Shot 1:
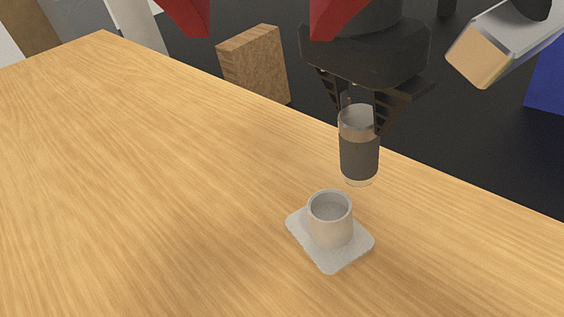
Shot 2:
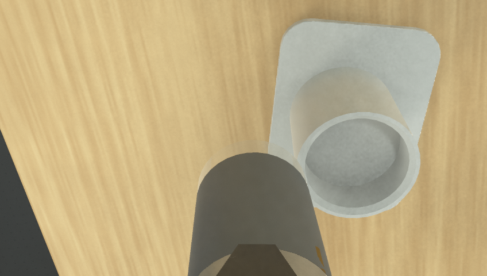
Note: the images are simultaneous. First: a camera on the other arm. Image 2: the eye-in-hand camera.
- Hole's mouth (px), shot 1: x=329, y=204
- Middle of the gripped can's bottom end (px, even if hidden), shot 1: x=359, y=174
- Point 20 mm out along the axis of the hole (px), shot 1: x=327, y=190
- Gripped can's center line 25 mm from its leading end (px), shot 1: x=359, y=156
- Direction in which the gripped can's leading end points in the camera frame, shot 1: [0.16, 0.69, 0.70]
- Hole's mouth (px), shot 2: x=357, y=167
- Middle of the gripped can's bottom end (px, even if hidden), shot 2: x=252, y=186
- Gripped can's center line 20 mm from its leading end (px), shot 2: x=254, y=218
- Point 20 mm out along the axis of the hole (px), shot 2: x=367, y=199
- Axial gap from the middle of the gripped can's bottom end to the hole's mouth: 18 mm
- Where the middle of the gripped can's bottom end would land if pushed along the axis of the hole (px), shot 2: x=252, y=159
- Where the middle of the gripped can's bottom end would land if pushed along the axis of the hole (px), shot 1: x=359, y=186
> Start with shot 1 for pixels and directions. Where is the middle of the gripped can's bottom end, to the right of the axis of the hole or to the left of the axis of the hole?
Right
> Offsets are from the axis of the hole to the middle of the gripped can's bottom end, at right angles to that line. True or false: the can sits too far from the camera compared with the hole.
True
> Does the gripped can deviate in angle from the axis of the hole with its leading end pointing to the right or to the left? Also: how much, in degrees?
1 degree left
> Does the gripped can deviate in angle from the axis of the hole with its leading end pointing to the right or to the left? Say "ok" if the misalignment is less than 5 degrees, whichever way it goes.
ok
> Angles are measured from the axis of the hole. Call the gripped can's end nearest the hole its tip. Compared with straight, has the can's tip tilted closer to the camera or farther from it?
Farther from the camera.
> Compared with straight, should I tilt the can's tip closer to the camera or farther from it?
Closer to the camera.
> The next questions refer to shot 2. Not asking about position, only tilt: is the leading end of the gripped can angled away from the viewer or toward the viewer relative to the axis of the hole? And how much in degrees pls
4 degrees away
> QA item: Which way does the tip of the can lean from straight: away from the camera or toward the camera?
The tip leans 4° away from the camera.
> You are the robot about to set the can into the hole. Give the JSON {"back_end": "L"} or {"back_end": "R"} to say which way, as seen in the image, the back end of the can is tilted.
{"back_end": "R"}
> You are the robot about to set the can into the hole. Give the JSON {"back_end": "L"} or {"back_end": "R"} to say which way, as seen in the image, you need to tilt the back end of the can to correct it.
{"back_end": "L"}
